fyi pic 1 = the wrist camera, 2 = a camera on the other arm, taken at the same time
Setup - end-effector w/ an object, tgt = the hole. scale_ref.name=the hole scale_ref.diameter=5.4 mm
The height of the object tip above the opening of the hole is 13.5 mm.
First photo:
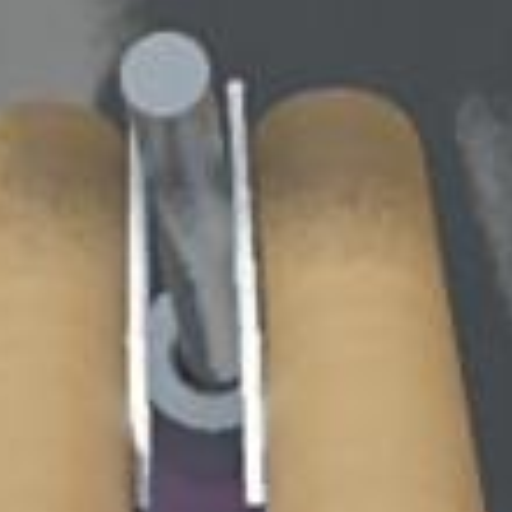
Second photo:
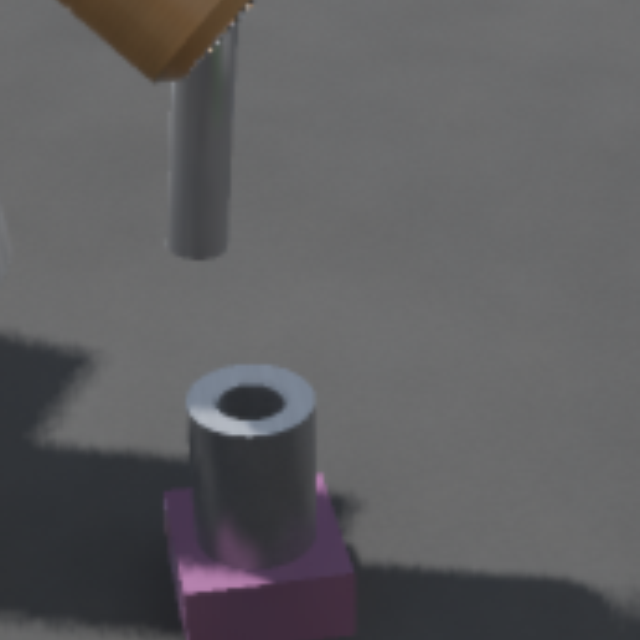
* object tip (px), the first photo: (218, 345)
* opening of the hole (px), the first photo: (212, 351)
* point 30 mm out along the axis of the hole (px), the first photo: (209, 191)
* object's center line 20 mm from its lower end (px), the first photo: (193, 221)
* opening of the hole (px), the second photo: (250, 399)
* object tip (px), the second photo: (197, 246)
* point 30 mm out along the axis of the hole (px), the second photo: (242, 50)
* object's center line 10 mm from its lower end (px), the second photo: (201, 124)
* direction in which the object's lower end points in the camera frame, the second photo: [-0.11, 0.91, 0.40]
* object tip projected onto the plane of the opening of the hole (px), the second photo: (203, 393)
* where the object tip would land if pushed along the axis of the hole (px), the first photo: (219, 409)

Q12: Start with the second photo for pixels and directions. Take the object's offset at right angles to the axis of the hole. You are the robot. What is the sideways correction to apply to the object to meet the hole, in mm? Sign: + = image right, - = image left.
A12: +3.8 mm

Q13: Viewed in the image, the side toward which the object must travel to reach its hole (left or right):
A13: Right

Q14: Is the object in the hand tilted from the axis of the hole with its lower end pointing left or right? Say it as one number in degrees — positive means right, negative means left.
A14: -4

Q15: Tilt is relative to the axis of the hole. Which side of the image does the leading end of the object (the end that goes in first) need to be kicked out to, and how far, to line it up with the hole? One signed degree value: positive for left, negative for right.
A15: -4°

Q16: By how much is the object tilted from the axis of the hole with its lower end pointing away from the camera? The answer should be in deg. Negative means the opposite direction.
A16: -3

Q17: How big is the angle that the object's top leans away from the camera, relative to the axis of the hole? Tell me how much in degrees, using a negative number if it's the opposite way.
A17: +3

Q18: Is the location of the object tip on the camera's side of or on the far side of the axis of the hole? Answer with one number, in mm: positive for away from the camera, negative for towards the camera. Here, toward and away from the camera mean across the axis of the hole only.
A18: +1.0

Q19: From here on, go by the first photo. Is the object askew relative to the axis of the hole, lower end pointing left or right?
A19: right
